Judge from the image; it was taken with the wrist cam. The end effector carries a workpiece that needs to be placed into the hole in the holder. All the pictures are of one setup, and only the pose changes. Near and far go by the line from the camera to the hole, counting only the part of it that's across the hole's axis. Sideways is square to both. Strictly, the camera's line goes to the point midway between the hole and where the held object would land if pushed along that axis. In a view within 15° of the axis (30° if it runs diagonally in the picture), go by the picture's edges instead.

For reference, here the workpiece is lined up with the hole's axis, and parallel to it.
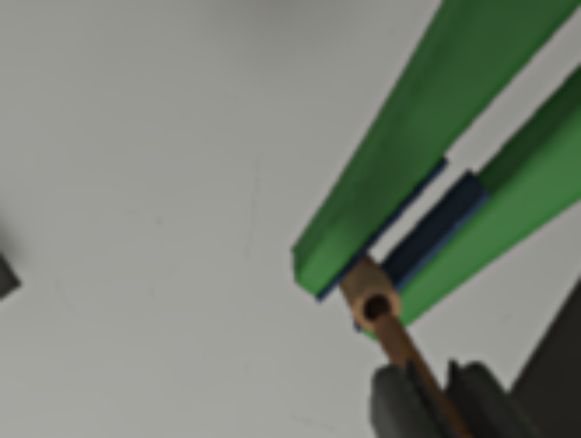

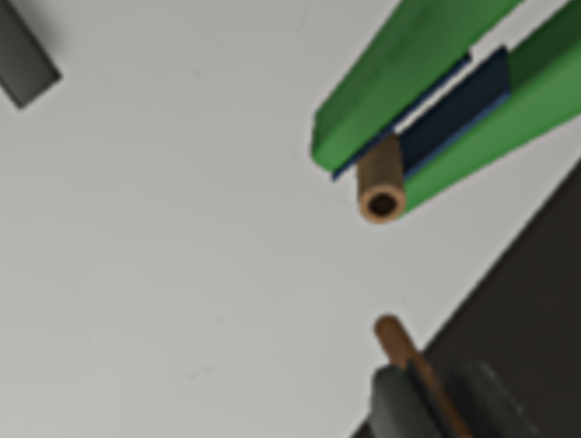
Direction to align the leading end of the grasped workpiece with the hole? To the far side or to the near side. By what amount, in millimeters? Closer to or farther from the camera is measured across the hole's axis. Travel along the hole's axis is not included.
near side, 5.8 mm
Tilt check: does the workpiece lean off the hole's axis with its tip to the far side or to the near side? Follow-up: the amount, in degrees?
far side, 19.5°
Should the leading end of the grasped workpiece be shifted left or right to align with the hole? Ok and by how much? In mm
right, 1.2 mm
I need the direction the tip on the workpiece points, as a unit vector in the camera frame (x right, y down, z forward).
[0.00, -0.47, 0.88]

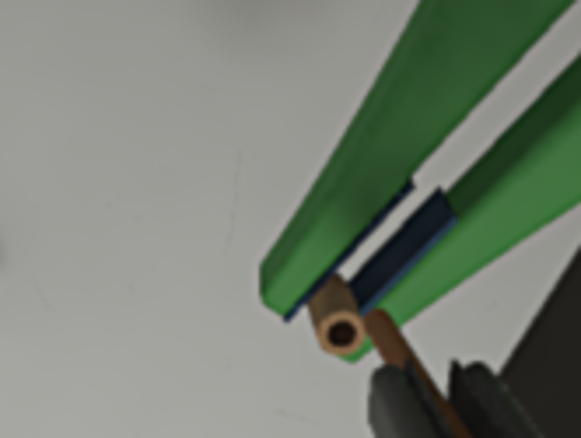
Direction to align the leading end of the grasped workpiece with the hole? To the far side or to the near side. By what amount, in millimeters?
far side, 2.1 mm
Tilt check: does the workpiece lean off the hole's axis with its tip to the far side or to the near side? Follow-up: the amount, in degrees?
near side, 1.5°
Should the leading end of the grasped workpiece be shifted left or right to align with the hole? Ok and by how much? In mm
left, 6.7 mm
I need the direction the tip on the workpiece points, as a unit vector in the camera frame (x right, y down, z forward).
[-0.06, -0.51, 0.86]

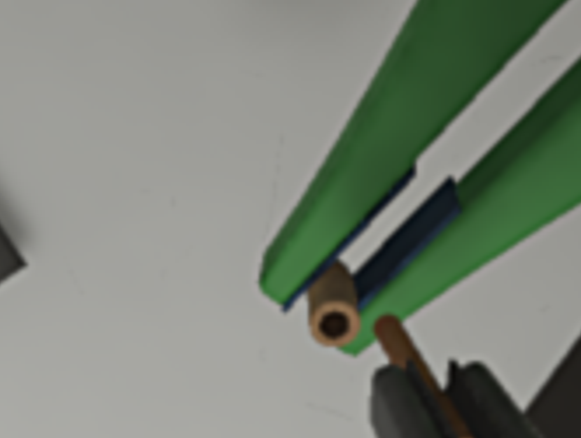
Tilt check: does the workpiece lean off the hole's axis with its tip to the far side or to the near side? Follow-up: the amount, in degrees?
far side, 1.4°
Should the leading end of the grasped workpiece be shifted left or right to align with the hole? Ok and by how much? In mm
left, 9.2 mm
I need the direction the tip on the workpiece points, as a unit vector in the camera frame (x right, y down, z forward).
[0.00, -0.47, 0.88]

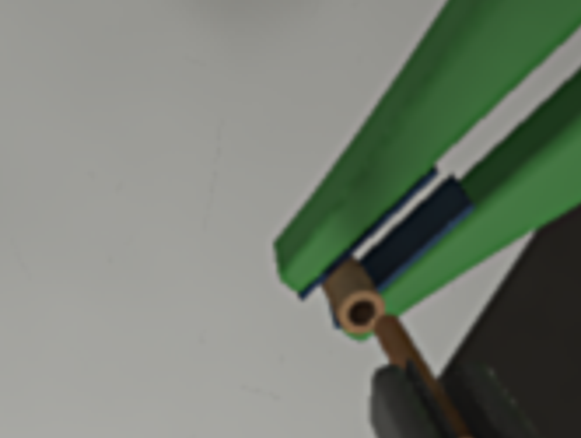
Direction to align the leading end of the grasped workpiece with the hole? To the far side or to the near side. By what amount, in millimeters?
far side, 1.6 mm
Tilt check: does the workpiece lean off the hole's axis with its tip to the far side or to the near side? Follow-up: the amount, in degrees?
far side, 5.7°
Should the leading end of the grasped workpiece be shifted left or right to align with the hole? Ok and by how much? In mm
left, 2.6 mm
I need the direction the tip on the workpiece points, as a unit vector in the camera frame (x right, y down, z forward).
[0.00, -0.47, 0.88]

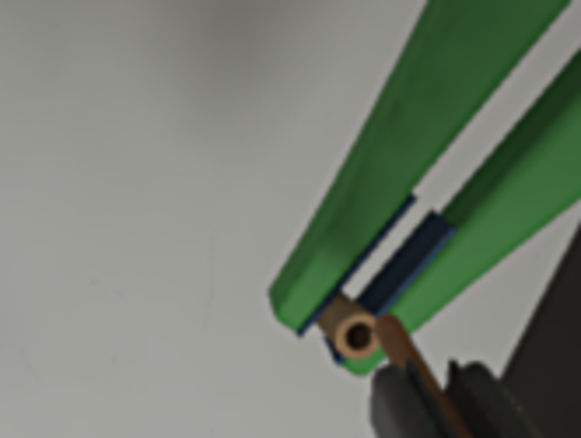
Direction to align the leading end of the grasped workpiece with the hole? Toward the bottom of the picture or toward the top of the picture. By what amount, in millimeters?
down, 5.3 mm
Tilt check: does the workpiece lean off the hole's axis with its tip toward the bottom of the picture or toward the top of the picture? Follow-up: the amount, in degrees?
up, 7.0°
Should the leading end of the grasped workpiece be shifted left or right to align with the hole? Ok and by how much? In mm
left, 1.1 mm
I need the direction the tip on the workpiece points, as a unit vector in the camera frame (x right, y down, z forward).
[0.00, -0.47, 0.88]

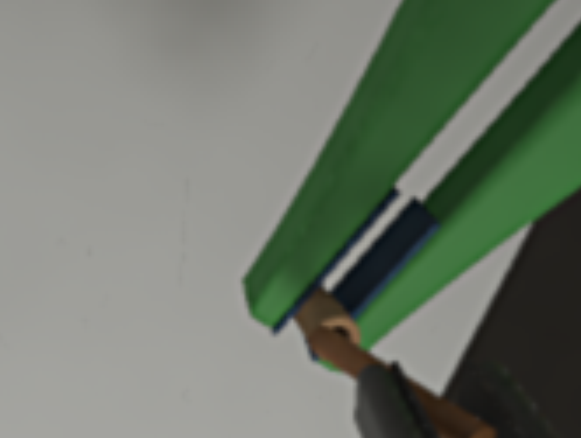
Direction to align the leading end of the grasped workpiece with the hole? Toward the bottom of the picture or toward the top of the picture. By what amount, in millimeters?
down, 3.1 mm
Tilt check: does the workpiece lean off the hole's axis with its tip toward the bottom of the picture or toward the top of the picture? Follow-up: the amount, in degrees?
down, 2.3°
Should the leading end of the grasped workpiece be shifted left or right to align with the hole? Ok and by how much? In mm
right, 5.0 mm
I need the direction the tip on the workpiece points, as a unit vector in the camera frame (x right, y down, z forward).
[-0.34, -0.39, 0.86]

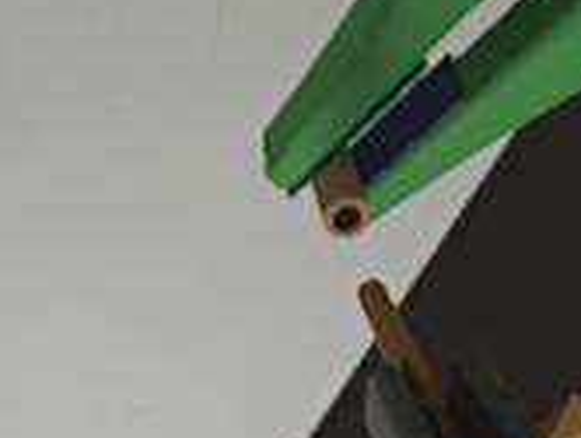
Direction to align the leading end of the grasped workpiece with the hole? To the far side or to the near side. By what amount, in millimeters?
near side, 1.3 mm
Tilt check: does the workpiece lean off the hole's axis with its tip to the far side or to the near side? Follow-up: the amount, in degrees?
far side, 1.4°
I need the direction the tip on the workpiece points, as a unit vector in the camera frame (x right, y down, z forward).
[-0.11, -0.68, 0.73]
